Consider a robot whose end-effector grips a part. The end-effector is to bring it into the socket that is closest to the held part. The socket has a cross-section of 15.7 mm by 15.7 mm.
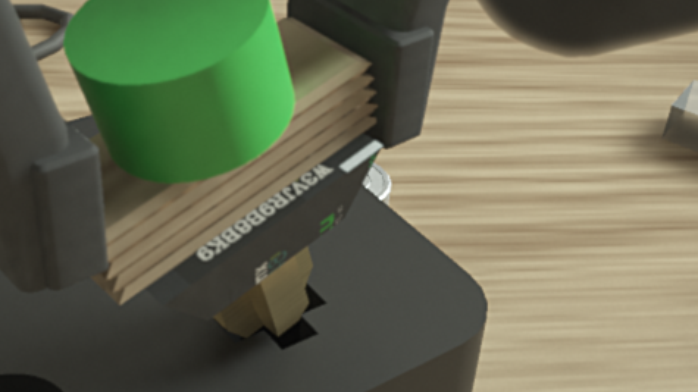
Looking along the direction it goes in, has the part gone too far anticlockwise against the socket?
Yes
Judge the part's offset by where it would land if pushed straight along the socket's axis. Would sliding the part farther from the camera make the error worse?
No
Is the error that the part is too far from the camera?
No
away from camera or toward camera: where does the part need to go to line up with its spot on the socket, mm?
away from camera, 1.6 mm
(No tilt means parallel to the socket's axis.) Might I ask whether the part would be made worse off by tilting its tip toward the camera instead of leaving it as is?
No
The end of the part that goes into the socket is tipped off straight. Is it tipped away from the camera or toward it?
away
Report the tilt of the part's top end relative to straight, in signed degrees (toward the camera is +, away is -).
+9°
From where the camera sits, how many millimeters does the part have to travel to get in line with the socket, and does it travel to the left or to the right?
0.6 mm, to the right
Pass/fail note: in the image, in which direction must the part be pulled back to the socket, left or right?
Right
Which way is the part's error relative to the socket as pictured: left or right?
Left
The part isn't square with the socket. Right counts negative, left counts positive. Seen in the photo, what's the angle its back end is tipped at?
13°
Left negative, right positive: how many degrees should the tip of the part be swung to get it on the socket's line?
-13°
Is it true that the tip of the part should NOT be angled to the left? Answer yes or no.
no
